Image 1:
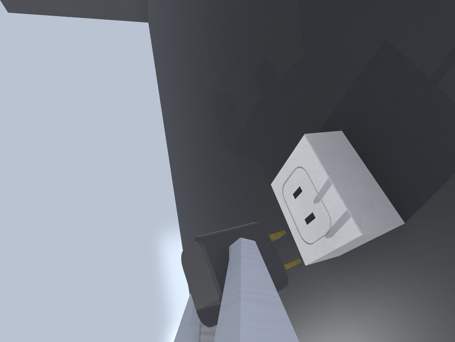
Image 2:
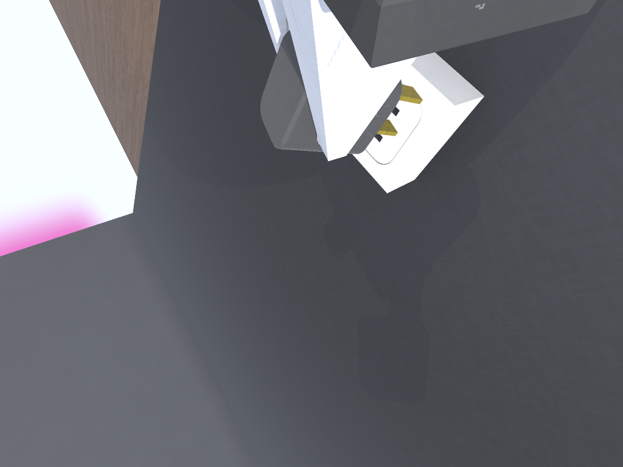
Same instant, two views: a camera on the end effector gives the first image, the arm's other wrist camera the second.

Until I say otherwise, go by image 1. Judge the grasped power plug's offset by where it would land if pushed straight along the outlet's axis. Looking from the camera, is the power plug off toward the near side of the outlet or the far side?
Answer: Far side
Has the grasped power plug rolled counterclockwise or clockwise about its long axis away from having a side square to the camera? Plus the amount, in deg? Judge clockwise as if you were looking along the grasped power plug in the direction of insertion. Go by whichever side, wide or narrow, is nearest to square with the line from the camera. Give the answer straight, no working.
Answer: Counterclockwise, 7.0°
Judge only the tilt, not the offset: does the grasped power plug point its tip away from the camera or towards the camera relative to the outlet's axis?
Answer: Away
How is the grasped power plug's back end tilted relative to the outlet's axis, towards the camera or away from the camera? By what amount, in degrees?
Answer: Towards, 17.9°
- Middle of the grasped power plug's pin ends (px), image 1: [288, 248]
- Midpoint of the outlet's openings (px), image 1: [303, 205]
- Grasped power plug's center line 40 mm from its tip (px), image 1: [210, 277]
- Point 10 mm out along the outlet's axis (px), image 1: [283, 209]
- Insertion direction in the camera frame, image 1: [0.94, -0.12, 0.32]
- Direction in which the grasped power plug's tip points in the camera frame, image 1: [0.80, -0.06, 0.60]
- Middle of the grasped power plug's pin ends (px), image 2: [404, 112]
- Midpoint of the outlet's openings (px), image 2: [382, 120]
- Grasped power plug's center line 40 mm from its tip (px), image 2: [296, 94]
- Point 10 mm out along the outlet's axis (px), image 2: [365, 126]
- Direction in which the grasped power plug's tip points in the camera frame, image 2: [0.84, -0.07, 0.54]
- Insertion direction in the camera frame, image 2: [0.75, -0.37, 0.54]
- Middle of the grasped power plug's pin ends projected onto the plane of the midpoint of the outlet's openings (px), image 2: [421, 107]
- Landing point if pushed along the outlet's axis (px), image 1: [306, 243]
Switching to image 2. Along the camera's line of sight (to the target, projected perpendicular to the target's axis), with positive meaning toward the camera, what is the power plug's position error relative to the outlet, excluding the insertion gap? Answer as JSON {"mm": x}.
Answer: {"mm": 17.1}
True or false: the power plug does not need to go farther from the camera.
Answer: False
